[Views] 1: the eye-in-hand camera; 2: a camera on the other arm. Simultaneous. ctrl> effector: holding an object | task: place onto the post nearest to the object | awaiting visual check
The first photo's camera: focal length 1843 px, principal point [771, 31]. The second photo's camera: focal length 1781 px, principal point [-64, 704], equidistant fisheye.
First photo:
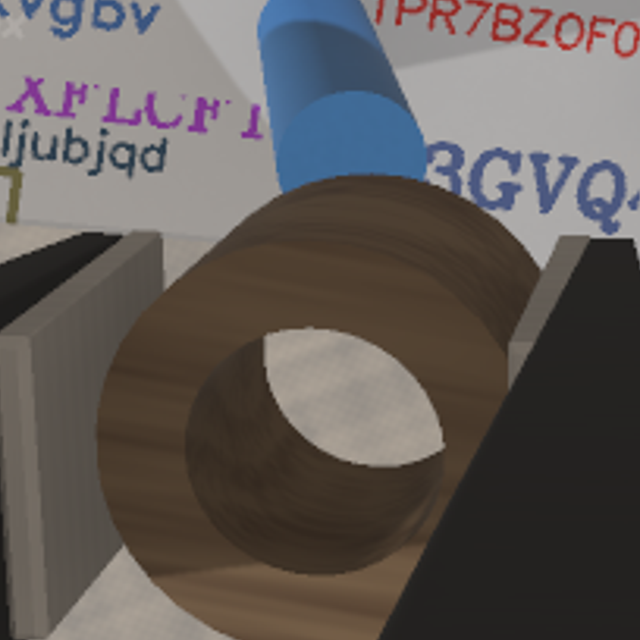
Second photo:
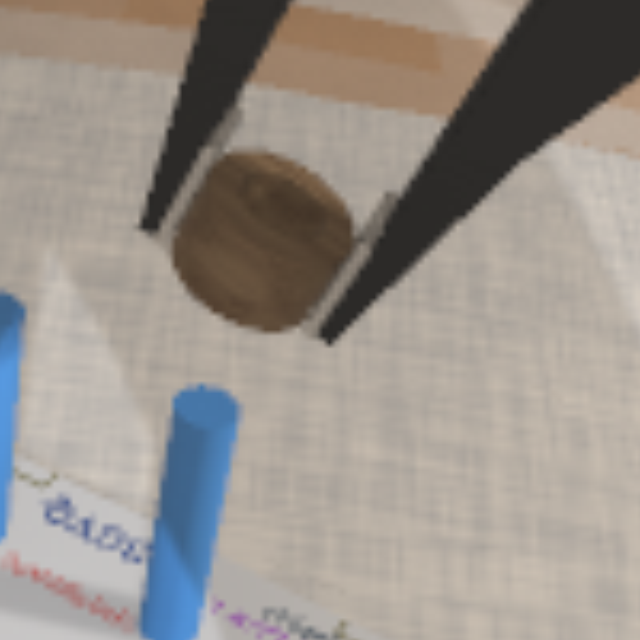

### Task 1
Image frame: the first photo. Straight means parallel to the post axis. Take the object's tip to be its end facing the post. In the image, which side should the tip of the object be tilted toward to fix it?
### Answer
Left

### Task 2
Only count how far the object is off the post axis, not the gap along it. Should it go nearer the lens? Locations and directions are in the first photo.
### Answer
Yes

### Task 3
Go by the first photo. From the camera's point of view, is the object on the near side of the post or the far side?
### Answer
The far side.

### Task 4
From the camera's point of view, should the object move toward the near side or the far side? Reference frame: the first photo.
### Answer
Toward the near side.

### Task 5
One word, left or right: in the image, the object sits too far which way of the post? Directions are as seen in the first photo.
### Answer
left

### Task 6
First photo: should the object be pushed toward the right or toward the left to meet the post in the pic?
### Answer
toward the right

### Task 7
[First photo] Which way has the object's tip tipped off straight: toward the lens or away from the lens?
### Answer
Away from the lens, by 6°.

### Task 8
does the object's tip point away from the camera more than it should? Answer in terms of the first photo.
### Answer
yes

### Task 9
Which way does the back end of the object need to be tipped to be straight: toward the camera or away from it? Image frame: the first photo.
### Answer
The back end needs to be tipped away from the camera.
